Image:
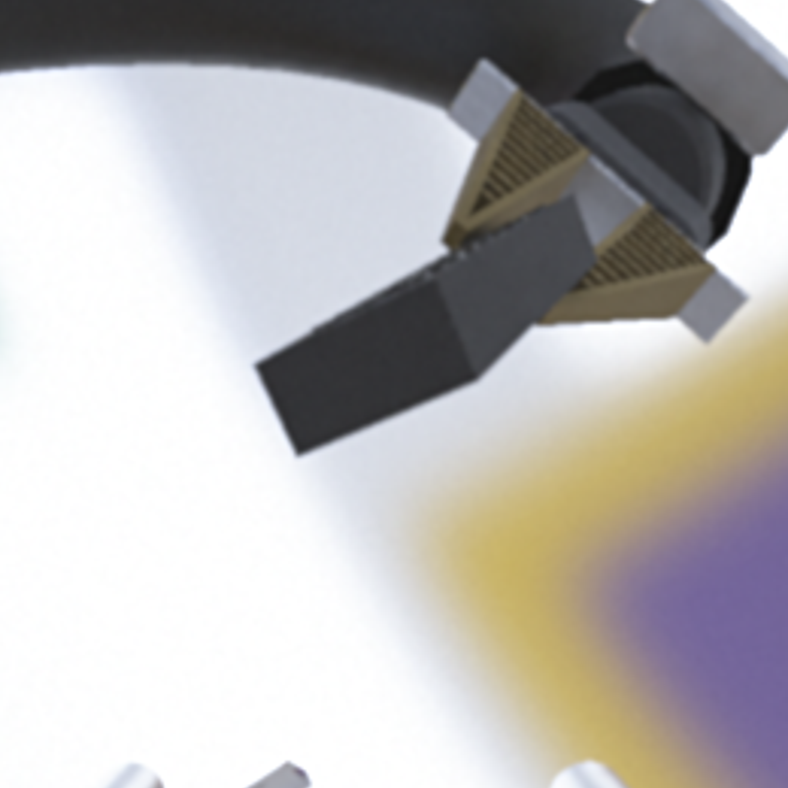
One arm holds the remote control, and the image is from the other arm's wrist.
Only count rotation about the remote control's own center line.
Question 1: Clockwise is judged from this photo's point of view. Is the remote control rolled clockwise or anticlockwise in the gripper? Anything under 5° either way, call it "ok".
Clockwise
